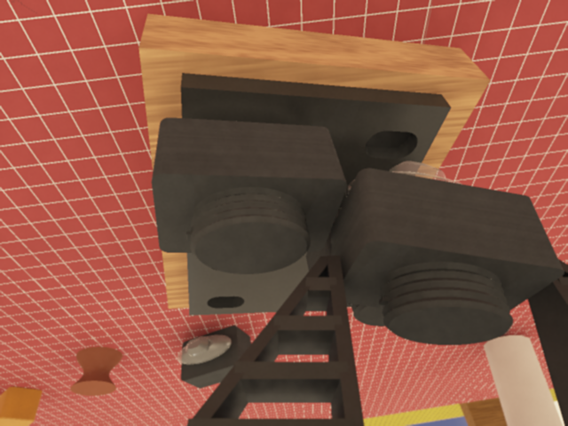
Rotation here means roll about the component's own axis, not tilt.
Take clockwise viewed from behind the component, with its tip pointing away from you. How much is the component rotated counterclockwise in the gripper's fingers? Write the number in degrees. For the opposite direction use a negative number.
-10

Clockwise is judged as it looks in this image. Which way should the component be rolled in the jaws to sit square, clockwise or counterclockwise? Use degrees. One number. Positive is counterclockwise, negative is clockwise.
10

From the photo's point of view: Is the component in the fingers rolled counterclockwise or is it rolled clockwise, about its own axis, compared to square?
Clockwise

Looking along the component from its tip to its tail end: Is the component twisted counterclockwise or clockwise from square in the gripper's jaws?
Counterclockwise
